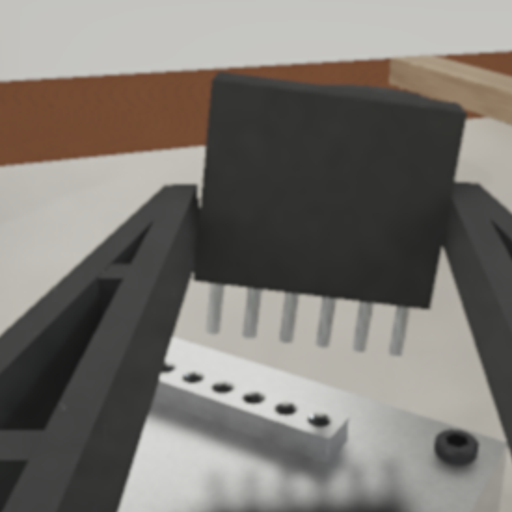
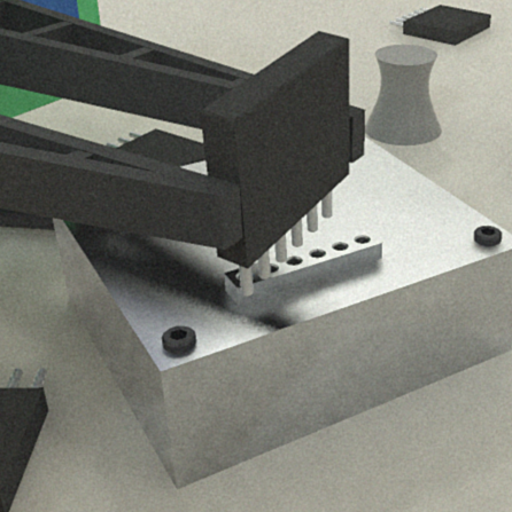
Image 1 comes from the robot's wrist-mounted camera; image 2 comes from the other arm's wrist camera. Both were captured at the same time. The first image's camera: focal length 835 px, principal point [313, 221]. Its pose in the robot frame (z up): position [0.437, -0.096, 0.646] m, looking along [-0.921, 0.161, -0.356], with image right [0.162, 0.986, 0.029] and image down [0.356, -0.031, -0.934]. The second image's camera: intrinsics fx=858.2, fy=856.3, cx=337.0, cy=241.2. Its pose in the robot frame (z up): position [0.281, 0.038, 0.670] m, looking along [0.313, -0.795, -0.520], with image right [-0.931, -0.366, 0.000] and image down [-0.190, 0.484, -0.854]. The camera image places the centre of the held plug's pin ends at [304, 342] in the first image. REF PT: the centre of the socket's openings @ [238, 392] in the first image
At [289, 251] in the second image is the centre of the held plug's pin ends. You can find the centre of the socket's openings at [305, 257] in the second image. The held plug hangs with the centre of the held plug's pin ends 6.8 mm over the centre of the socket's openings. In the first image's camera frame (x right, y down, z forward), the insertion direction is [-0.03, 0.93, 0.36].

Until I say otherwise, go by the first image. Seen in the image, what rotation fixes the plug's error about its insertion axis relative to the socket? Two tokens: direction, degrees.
clockwise 28

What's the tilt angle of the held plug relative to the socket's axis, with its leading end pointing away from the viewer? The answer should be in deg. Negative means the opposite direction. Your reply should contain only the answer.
-3

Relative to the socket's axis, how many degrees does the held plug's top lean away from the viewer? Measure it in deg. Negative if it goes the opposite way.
3

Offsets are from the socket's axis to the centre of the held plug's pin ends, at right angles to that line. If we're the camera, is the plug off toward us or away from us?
away from us

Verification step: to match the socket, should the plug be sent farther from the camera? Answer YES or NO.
NO

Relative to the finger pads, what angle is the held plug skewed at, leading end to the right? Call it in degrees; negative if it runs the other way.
-8

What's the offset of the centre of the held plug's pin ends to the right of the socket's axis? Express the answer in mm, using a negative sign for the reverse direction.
9.0

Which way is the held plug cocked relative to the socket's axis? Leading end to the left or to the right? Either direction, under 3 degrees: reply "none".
left

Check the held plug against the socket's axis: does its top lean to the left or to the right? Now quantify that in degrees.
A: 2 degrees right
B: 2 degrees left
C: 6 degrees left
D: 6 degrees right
D
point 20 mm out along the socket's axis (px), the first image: [237, 260]
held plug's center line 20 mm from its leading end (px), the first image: [323, 205]
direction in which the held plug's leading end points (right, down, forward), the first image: [-0.13, 0.94, 0.30]
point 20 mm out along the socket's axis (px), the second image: [303, 162]
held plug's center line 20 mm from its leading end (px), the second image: [284, 155]
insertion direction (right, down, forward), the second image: [0.00, 0.85, 0.52]
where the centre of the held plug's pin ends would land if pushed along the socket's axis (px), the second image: [290, 283]
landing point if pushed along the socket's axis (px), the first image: [303, 384]

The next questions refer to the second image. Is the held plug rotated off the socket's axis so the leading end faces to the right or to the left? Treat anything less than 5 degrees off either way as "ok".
ok
